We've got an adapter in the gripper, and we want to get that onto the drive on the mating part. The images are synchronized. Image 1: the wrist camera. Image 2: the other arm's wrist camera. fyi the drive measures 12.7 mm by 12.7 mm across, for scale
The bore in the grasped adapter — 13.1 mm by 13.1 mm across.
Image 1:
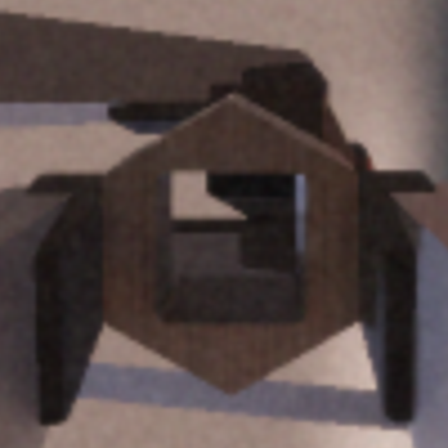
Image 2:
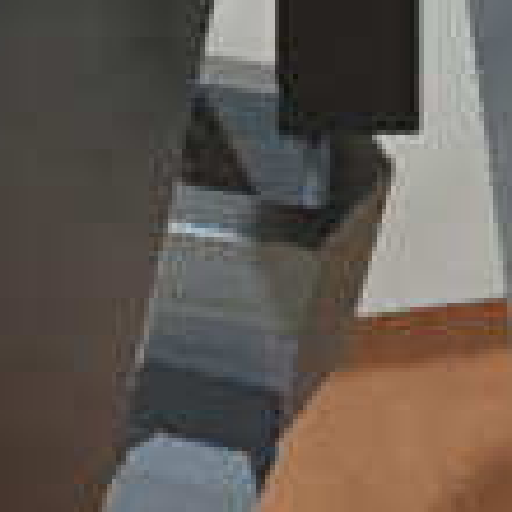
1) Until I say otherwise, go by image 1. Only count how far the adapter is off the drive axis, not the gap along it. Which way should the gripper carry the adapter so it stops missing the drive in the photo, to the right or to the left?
It should carry it to the right.

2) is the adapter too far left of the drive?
yes

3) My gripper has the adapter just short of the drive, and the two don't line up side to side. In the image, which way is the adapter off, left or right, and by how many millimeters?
Left, 2.7 mm

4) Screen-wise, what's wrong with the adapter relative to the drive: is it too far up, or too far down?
It's too far down on the screen.

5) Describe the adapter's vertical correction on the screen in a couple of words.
Move it up

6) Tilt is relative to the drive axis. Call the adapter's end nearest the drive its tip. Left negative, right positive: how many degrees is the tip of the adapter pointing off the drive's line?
-8°

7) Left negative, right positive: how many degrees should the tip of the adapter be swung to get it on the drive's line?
8°

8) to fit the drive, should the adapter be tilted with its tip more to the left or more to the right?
right

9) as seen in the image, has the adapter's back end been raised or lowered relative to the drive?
it's been lowered.

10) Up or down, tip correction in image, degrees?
Down 12°

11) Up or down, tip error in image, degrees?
Up 12°
